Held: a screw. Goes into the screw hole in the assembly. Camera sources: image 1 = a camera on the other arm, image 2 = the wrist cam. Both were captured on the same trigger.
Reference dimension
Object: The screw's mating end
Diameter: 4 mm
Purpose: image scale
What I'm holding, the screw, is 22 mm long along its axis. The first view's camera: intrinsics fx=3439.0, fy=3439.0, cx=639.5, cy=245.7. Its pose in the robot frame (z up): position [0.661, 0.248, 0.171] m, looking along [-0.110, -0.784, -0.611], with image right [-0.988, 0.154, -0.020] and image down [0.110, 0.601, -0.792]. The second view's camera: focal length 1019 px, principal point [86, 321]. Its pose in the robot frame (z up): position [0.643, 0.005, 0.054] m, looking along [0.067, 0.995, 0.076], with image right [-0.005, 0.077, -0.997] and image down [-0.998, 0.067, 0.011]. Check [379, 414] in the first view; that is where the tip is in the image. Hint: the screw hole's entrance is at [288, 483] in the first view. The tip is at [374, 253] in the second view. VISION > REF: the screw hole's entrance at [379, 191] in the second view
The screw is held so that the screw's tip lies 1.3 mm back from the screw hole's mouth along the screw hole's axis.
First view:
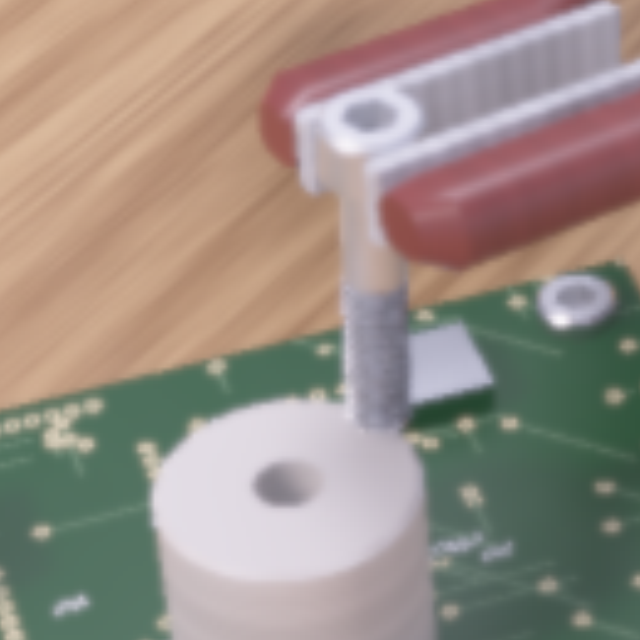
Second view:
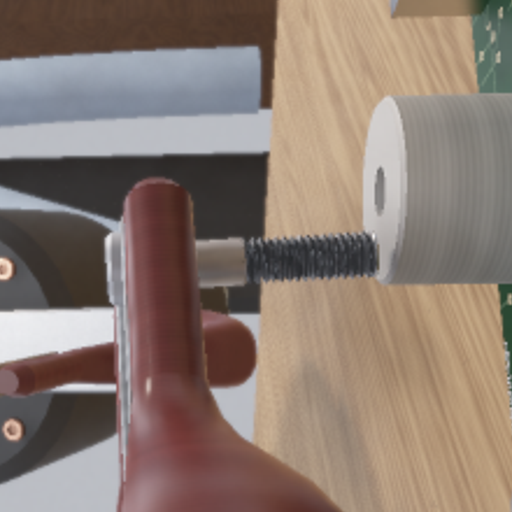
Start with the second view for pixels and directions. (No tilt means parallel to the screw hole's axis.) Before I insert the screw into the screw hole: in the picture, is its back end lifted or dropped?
Dropped
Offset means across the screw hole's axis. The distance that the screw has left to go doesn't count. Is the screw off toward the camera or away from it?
toward
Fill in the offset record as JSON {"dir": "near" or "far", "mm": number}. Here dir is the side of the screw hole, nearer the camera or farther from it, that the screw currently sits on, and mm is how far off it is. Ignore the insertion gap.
{"dir": "near", "mm": 5}
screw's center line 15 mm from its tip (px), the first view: [373, 214]
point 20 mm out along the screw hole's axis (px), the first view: [258, 215]
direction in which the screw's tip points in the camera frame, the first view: [-0.02, 0.80, 0.60]
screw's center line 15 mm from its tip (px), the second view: [191, 264]
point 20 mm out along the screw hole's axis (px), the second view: [147, 196]
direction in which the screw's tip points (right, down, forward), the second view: [1.00, -0.06, -0.07]
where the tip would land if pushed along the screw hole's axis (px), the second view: [391, 253]
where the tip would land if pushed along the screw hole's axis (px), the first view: [380, 431]
